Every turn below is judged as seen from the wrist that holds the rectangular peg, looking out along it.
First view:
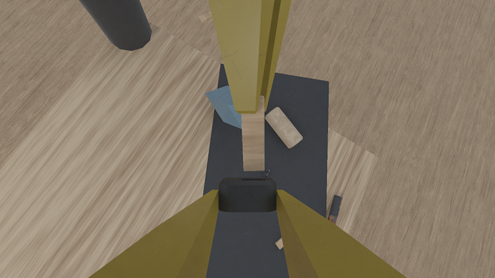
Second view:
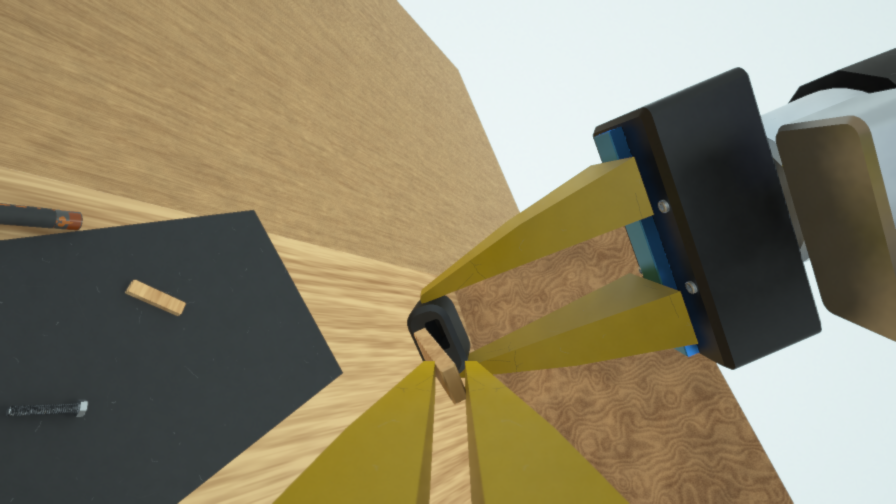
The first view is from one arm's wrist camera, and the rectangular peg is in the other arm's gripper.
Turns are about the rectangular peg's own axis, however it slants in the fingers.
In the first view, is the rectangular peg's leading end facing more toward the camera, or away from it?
away
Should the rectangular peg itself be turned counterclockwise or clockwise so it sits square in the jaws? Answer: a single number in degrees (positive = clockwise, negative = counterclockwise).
+22
